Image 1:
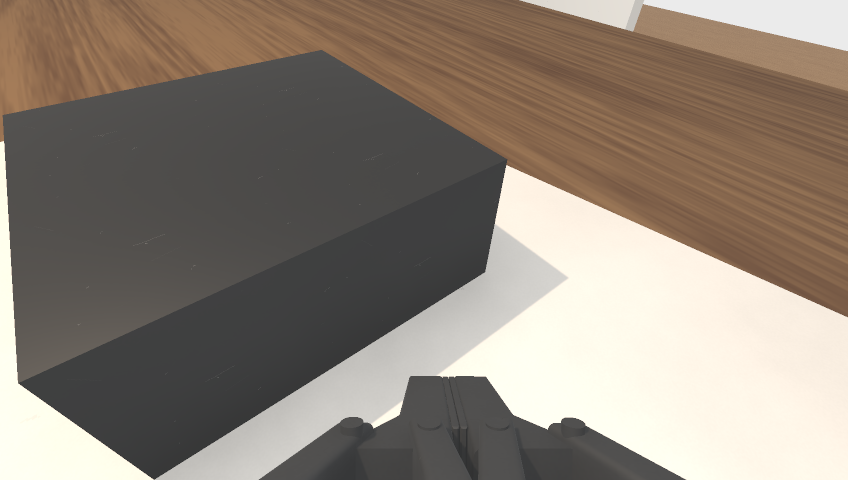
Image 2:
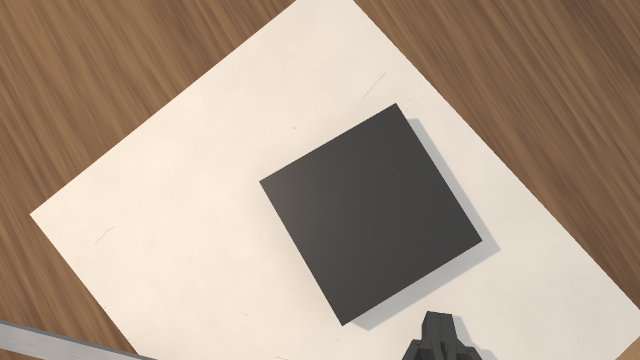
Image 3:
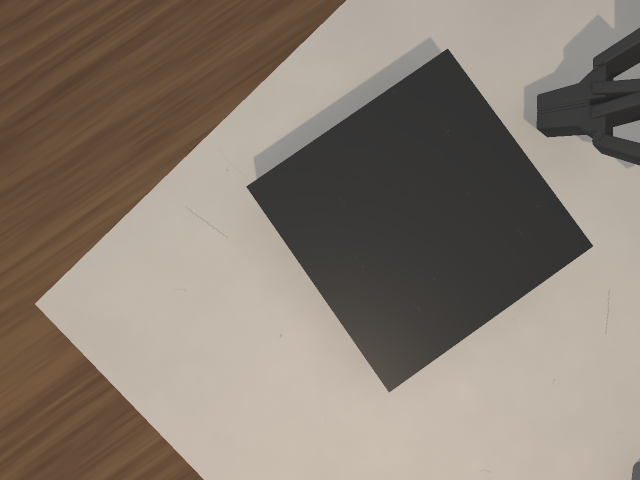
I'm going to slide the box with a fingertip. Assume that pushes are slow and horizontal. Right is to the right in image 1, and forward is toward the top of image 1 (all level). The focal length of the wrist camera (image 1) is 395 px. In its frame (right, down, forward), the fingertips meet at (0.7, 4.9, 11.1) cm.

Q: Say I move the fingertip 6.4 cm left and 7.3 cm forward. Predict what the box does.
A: It slides along with almost no turn.
